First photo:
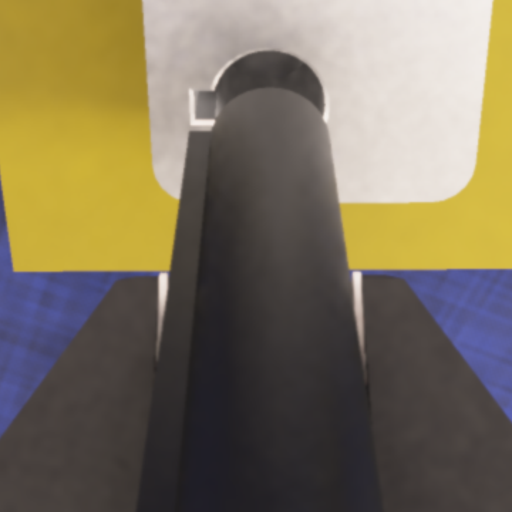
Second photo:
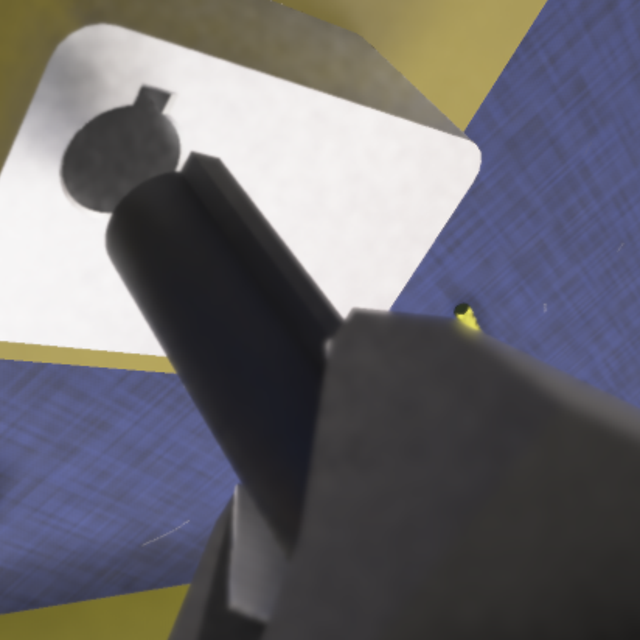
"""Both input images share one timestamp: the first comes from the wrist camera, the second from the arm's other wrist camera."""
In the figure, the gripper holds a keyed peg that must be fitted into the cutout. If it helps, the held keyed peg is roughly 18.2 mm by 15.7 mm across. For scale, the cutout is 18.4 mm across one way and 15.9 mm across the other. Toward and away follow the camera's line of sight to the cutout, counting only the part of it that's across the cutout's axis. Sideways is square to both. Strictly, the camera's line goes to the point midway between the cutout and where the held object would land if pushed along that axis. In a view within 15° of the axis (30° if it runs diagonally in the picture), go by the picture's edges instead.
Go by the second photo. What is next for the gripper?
It's lined up and straight, so slide it straight in.
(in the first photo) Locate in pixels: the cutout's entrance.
(268, 106)
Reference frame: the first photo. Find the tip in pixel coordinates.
(269, 145)
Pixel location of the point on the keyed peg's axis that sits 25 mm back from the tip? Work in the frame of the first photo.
(271, 236)
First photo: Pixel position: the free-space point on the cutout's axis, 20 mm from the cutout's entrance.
(270, 165)
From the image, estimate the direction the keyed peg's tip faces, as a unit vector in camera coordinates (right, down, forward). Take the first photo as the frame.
[-0.02, -0.52, 0.86]
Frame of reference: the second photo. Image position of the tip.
(167, 227)
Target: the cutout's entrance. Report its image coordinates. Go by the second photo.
(124, 163)
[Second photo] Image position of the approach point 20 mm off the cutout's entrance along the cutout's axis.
(187, 258)
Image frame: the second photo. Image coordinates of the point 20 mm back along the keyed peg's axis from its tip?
(239, 335)
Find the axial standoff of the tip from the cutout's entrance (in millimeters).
14
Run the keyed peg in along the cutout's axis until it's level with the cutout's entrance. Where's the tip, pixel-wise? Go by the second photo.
(124, 164)
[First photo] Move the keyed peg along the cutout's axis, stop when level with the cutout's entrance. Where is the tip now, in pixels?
(268, 106)
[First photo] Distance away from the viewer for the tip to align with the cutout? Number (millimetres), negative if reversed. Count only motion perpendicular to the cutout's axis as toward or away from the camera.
0
